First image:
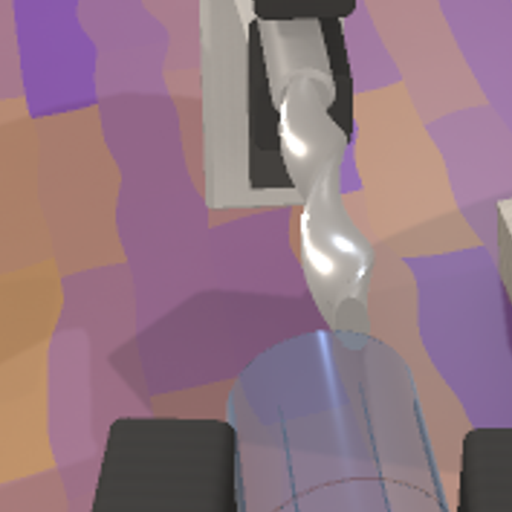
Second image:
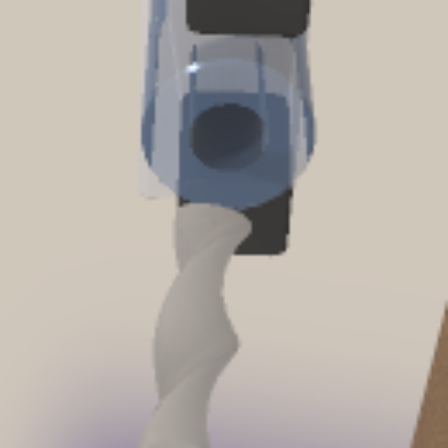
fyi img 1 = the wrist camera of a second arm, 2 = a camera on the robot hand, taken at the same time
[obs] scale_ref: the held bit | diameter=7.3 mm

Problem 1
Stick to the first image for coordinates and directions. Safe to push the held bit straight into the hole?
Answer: No. Tilt the held bit's tail end 4.3 degrees to the far side, pivoting on its leading end. Shift the held bit 4 mm left. Then push it straight in.
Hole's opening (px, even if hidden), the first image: (321, 400)
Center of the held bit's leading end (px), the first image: (352, 324)
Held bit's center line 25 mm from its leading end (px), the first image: (317, 157)
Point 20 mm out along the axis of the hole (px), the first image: (294, 259)
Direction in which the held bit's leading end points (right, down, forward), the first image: [0.17, 0.55, -0.82]
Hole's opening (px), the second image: (228, 137)
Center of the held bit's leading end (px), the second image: (213, 219)
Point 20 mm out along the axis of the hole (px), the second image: (229, 253)
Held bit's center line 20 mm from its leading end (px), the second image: (195, 348)
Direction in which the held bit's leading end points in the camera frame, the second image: [0.10, -0.45, 0.89]
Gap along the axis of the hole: 8 mm
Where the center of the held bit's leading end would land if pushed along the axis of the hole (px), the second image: (213, 173)
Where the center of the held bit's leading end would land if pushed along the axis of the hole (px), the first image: (366, 386)
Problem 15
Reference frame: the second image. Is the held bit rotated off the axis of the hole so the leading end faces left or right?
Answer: Right
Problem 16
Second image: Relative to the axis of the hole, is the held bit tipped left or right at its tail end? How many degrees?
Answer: Left, 4.3 degrees
